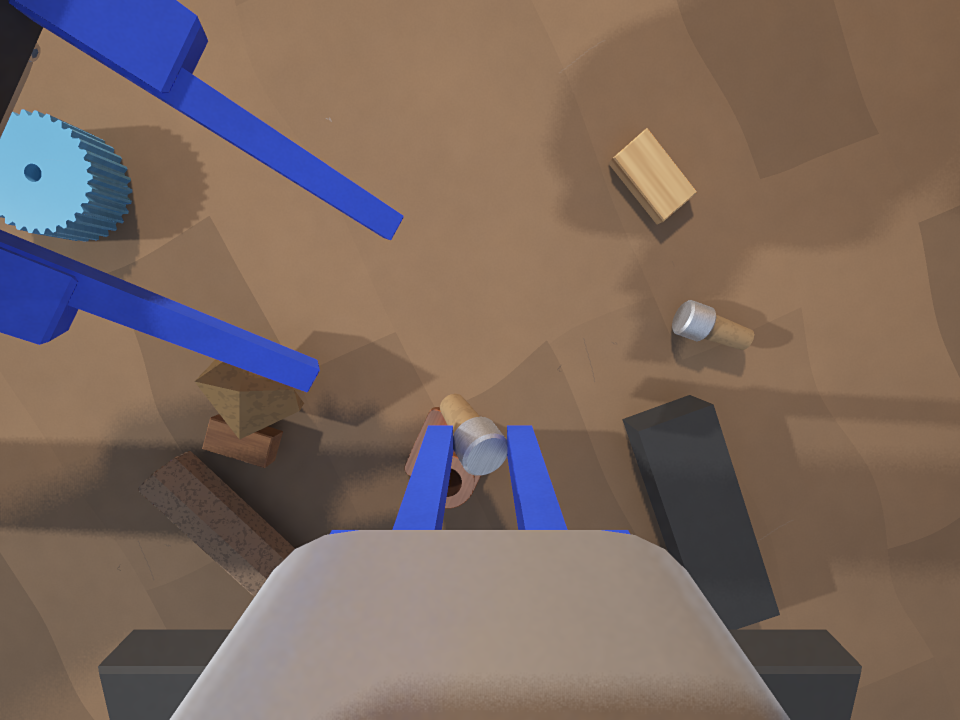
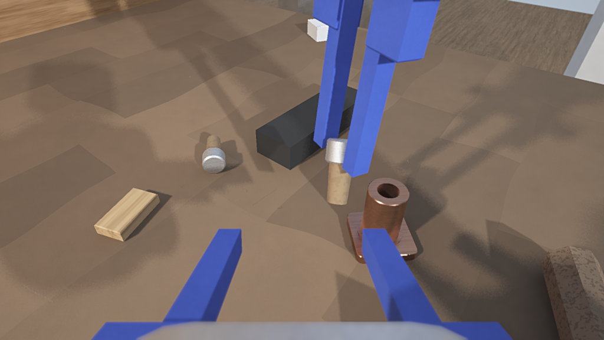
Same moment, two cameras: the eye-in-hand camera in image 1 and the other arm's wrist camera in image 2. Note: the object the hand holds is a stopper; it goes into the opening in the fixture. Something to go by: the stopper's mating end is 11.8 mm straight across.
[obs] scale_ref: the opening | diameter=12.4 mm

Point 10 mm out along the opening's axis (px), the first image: (444, 493)

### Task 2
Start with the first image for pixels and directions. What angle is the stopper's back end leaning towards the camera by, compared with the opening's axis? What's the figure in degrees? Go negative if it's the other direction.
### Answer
-15.1

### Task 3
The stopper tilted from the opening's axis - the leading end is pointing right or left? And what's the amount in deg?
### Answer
Left, 27.9°

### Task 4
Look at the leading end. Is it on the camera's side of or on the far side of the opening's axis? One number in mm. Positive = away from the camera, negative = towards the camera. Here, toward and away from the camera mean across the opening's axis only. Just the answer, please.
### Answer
-32.5

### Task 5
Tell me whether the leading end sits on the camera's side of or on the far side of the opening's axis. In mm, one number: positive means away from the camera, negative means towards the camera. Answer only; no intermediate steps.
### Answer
-32.5
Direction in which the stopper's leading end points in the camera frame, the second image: [-0.10, 0.99, 0.14]
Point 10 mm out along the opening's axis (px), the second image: (391, 176)
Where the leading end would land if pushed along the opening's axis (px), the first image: (453, 402)
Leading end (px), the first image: (452, 405)
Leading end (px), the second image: (336, 202)
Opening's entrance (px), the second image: (388, 190)
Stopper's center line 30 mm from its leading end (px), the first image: (484, 452)
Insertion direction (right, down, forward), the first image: [0.00, -0.12, 0.99]
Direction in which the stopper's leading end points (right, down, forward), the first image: [-0.41, -0.43, 0.81]
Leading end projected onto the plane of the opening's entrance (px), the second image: (336, 208)
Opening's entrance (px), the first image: (446, 482)
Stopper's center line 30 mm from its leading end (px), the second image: (343, 143)

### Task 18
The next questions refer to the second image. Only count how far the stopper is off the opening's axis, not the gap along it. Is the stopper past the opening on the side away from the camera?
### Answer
No

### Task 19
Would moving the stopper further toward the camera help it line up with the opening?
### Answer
No
